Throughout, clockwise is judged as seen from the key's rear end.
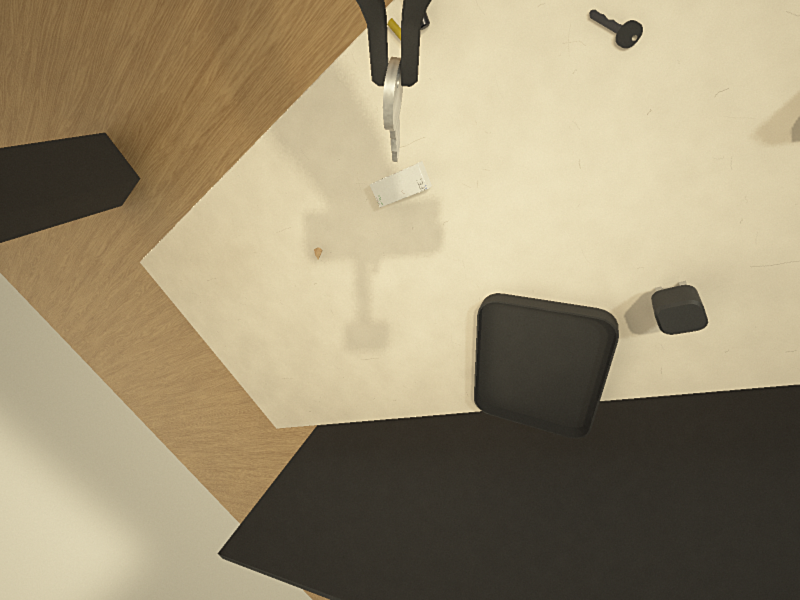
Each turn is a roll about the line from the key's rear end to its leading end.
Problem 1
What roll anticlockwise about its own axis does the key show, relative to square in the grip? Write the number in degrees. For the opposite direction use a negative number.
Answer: -9
